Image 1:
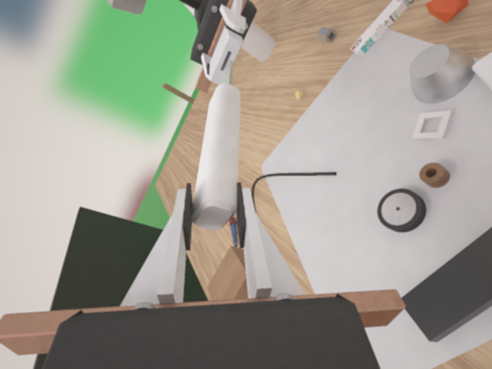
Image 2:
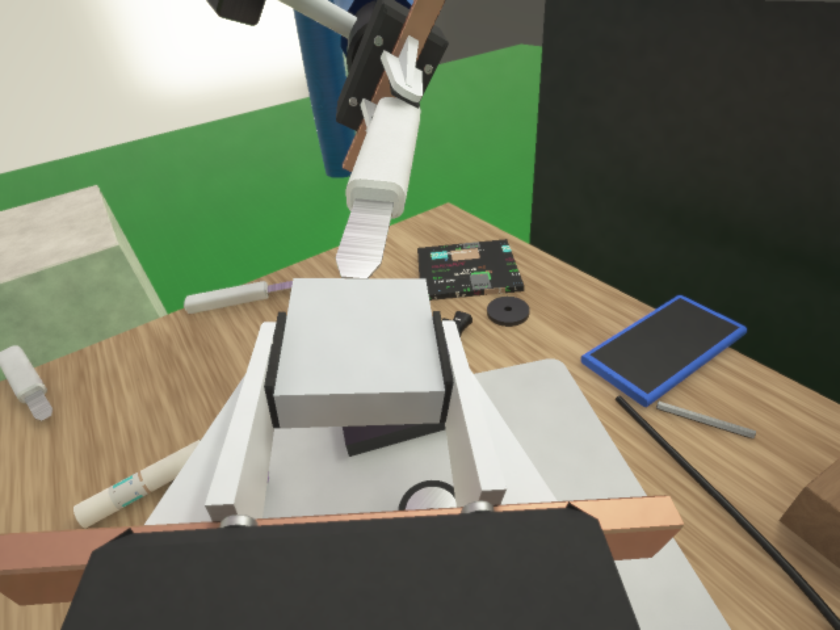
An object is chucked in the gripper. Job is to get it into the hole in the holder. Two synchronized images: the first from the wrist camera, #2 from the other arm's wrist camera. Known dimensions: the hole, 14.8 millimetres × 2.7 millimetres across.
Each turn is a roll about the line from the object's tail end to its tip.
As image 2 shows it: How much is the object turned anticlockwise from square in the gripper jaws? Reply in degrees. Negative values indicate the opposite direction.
24
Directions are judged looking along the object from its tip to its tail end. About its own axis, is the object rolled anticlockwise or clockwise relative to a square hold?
Anticlockwise
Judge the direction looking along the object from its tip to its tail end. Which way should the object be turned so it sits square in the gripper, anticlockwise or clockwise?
Clockwise
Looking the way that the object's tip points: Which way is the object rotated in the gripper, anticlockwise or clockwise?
Clockwise
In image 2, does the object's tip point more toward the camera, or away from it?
Toward
